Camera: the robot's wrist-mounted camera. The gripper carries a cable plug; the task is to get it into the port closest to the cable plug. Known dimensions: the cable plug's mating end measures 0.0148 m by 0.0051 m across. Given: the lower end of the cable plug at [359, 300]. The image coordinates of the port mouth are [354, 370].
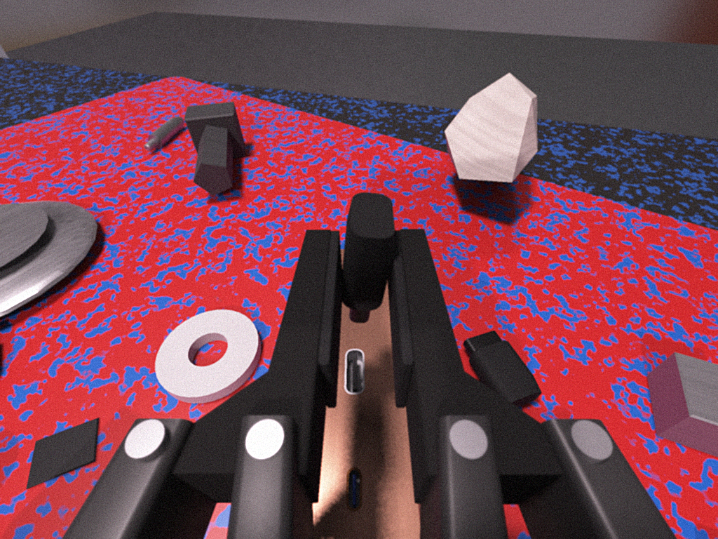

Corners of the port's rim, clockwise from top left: [346, 350], [362, 350], [363, 392], [346, 392]
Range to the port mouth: 11.8 cm
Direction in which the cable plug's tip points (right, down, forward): [-0.10, 0.69, 0.71]
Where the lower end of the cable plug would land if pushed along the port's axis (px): [360, 366]
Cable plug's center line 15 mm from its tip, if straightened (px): [358, 258]
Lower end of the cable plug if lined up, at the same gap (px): [351, 305]
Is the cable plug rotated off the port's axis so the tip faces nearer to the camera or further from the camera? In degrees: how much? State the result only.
1 deg further
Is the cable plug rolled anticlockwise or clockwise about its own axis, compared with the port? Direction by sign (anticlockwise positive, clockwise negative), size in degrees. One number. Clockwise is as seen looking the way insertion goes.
-1
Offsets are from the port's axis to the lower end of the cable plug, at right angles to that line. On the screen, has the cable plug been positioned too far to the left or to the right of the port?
It has been positioned too far to the right.
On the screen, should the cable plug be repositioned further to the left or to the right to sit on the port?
It should be repositioned further to the left.
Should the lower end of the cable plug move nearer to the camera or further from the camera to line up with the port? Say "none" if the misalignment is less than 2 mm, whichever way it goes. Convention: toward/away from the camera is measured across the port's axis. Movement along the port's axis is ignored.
none
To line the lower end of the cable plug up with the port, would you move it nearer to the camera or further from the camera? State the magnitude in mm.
1.5 mm nearer
